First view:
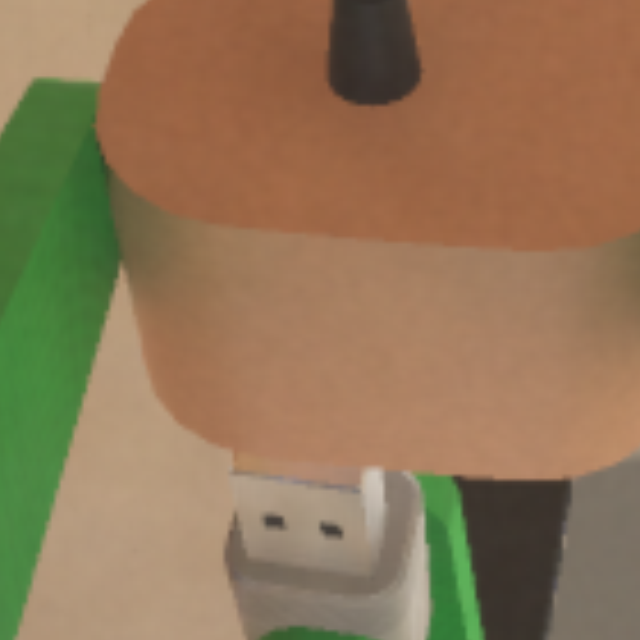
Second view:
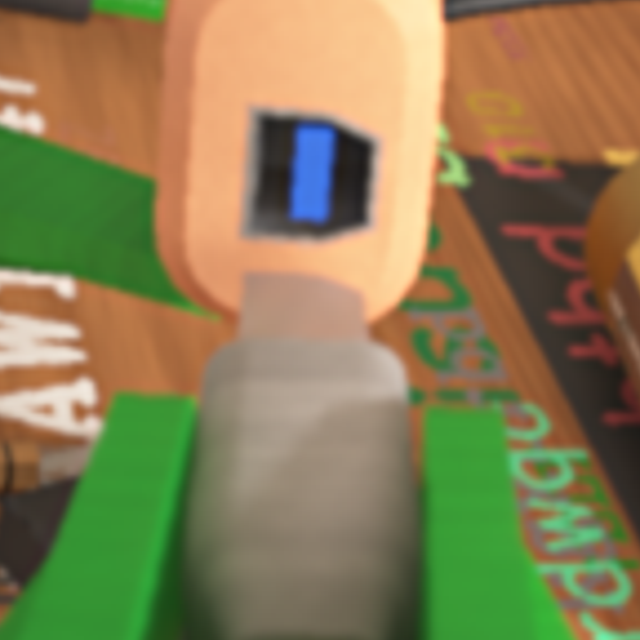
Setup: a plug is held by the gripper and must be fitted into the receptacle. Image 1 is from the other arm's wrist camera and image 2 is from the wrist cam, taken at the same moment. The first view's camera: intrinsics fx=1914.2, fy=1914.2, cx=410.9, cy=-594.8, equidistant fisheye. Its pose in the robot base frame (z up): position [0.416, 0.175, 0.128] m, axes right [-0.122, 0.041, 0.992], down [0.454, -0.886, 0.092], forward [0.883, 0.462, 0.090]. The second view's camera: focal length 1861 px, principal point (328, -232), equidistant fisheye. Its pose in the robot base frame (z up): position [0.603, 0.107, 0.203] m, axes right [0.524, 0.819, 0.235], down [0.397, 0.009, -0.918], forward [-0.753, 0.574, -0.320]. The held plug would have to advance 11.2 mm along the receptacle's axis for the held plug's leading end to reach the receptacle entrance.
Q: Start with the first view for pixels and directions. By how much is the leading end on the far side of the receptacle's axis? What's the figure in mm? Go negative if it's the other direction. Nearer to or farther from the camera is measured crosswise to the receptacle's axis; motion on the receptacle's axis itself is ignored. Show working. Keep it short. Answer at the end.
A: The first view: leading end at (307, 430), receptacle at (390, 336)
The second view: leading end at (303, 329), receptacle at (311, 178)
Let g be the gap along the axis, d the offset away from the first view's camera, and s the offset to the right in the first view
s ≈ -5.1 mm
In the first view it looks 5.6 mm out along the axis: 0.59 g - 0.8 d - 0.03 s = 5.6
In the second view it looks 0.6 mm across the axis (right is positive): 0.98 d + 0.18 s = 0.6
Solving: g = 11.3 mm, d = 1.5 mm
=> +1.5
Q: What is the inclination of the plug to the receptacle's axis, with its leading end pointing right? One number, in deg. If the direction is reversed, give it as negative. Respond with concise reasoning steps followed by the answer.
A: Leading end at (307, 430)
20 mm back along its center line: (332, 575)
If it were straight, that would be at (327, 588)
The difference has a component of 5.2 px right
At about 15.09 px/mm, that's 5.2 / 15.09 = 0.3 mm
Its rear end leans asin(0.3 / 20) = 1° that way, so its leading end points left
=> -1
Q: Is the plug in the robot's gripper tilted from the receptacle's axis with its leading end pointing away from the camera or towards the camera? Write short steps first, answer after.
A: Leading end at (307, 430)
20 mm back along its center line: (332, 575)
If it were straight, that would be at (327, 588)
The difference has a component of 12.0 px away from the camera
At about 12.39 px/mm, that's 12.0 / 12.39 = 1.0 mm
Its rear end leans asin(1.0 / 20) = 3° that way, so its leading end points towards the camera
=> Towards
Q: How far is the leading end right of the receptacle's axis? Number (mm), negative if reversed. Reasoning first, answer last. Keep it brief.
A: Leading end at (307, 430), receptacle at (390, 336)
Gap along the axis ≈ 11.2 mm
Pushed straight in, it lands at (294, 321)
Its miss has a component of 94.2 px left
Scale that way ≈ 18.41 px/mm
Offset = 94.2 / 18.41 = 5.1 mm
=> -5.1
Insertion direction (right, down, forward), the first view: [-0.03, -0.90, -0.43]
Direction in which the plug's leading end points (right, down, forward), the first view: [-0.04, -0.88, -0.48]
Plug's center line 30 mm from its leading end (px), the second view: (303, 617)
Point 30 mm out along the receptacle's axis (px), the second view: (283, 403)
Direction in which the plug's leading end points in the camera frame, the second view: [-0.01, -0.17, 0.99]
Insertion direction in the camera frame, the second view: [0.04, -0.17, 0.98]
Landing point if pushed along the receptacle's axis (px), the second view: (311, 253)
